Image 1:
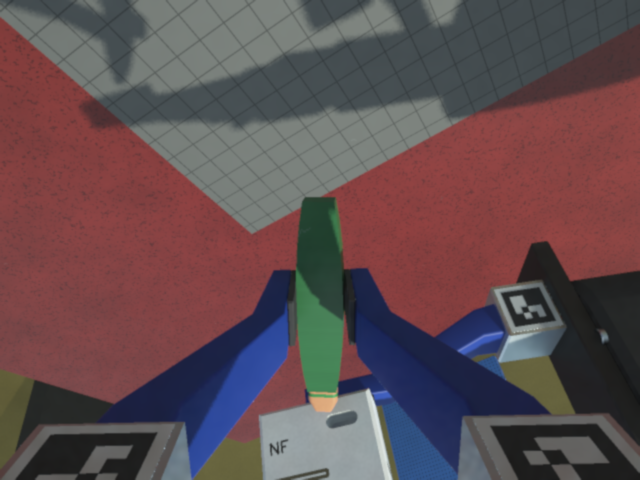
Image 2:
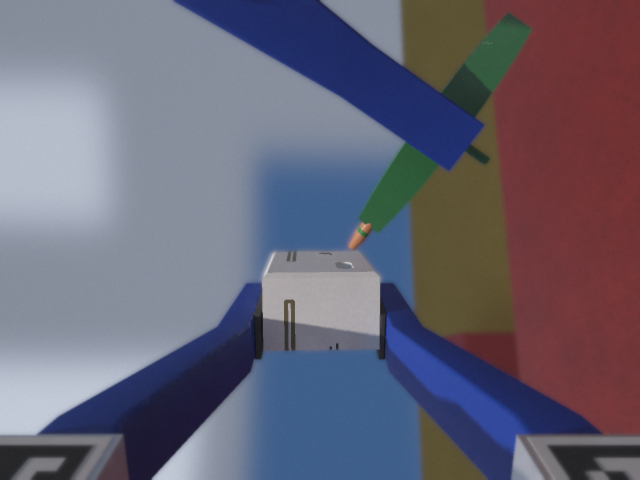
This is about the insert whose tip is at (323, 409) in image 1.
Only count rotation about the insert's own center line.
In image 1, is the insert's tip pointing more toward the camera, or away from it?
away
